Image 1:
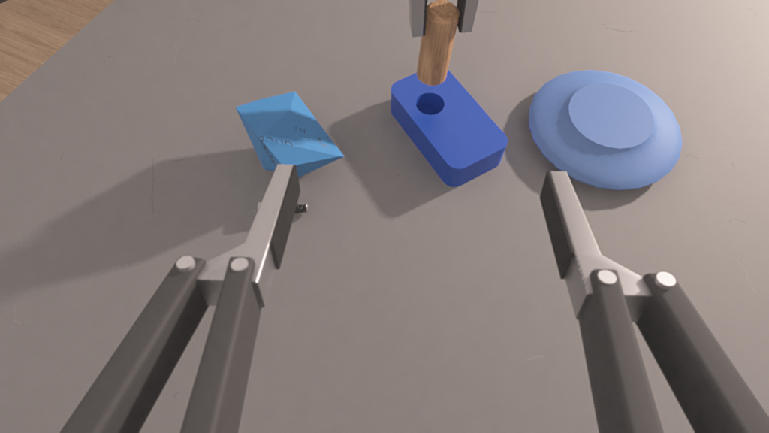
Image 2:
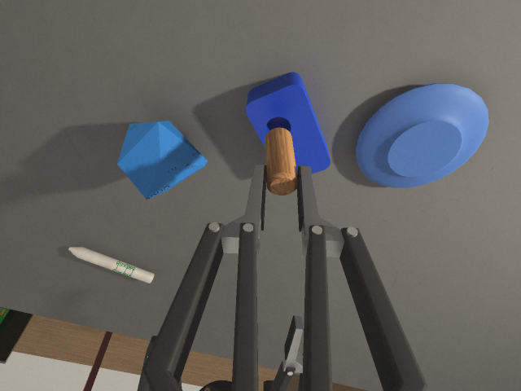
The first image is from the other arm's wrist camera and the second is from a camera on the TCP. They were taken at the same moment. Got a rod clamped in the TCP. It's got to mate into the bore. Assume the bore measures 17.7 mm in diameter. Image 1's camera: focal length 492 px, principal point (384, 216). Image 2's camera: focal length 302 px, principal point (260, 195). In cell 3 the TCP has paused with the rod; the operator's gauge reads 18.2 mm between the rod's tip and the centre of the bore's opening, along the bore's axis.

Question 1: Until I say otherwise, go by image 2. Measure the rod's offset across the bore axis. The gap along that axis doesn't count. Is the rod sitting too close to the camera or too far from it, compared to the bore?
Too close
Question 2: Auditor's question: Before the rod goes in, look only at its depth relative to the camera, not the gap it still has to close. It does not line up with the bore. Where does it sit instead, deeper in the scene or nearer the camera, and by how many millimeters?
Nearer the camera, 4 mm
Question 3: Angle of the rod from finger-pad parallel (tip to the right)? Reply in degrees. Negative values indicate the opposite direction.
-3
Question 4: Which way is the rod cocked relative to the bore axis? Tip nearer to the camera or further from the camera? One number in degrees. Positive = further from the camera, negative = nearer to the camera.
-1
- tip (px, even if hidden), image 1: (430, 76)
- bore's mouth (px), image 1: (430, 103)
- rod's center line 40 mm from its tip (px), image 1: (440, 20)
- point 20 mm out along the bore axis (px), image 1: (433, 80)
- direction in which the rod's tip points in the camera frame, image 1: [-0.04, 0.47, 0.88]
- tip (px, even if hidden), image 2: (278, 137)
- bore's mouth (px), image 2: (278, 128)
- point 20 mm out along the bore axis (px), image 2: (278, 144)
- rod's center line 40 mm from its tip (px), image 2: (281, 178)
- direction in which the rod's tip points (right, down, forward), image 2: [-0.01, -0.71, 0.71]
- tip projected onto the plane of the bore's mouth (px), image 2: (278, 122)
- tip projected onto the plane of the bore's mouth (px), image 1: (428, 98)
